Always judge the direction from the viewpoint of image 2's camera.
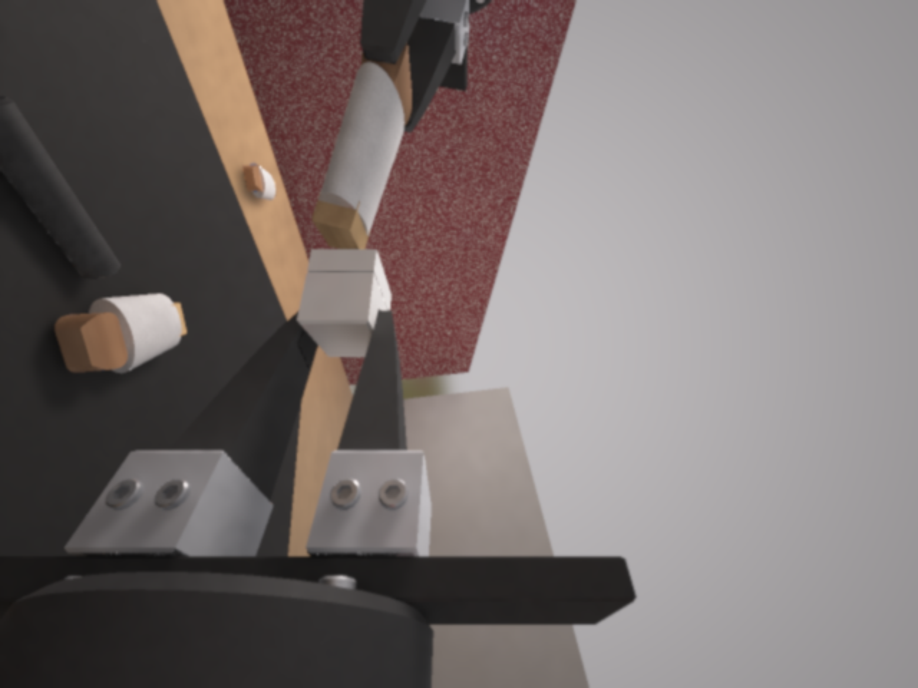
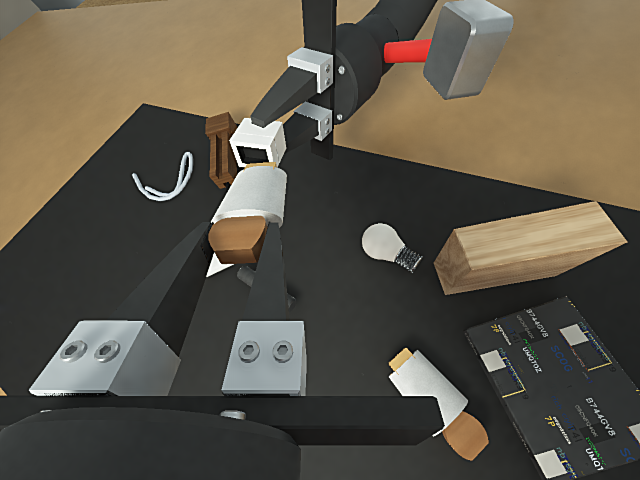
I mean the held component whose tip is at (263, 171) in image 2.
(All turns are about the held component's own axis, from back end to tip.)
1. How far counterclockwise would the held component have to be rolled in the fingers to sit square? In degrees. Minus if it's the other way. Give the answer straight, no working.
-5
